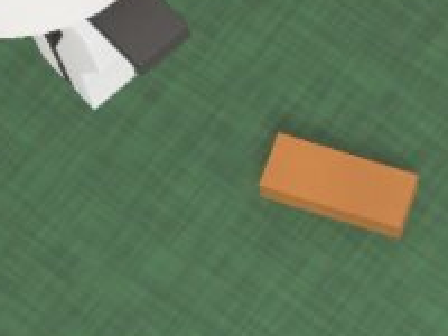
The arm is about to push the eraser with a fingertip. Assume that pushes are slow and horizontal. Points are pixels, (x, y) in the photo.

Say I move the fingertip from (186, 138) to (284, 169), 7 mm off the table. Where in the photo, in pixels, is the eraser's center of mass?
(339, 185)

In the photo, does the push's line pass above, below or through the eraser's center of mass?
Through it

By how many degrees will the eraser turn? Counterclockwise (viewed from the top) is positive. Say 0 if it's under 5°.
0
